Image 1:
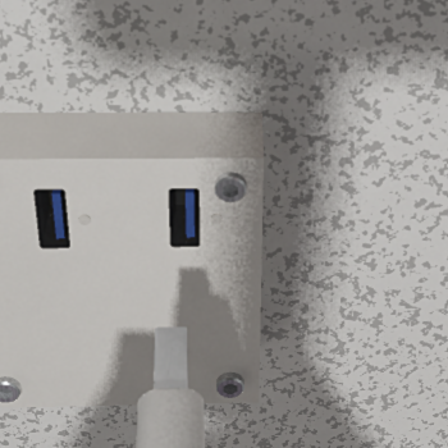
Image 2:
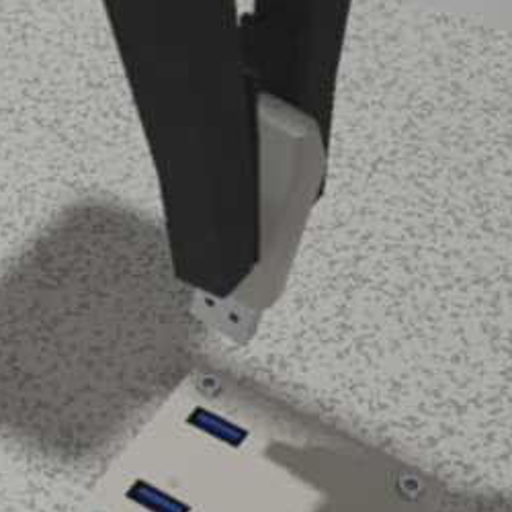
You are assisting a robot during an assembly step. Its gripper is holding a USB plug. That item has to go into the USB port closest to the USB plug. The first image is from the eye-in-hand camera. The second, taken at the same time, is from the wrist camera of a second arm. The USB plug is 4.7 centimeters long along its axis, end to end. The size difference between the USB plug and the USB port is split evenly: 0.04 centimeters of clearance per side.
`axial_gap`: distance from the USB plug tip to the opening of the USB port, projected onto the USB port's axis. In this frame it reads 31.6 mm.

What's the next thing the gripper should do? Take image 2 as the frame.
Tilt the USB plug's tail end 7° left, pivoting on its tip. Turn it 3° counterclockwise, as seen from its tail end. Move the USB plug 1 mm right and 1 mm farther from the camera. Then guide it straight in.
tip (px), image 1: (170, 352)
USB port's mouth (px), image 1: (184, 218)
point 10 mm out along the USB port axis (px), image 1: (182, 256)
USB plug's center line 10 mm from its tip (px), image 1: (169, 411)
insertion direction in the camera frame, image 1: [-0.07, -0.51, 0.86]
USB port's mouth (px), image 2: (217, 426)
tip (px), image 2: (222, 324)
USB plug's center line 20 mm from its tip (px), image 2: (244, 245)
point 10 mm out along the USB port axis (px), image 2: (219, 396)
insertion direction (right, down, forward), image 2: [0.01, 0.60, 0.80]
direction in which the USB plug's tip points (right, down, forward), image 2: [-0.11, 0.58, 0.81]
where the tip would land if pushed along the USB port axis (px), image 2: (213, 428)
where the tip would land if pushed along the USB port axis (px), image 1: (179, 216)
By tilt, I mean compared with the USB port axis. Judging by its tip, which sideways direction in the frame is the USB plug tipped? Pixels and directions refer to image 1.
Left
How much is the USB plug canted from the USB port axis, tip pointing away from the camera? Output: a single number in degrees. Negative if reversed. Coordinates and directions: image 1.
-7
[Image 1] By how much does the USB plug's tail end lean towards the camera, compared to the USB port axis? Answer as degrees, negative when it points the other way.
-7
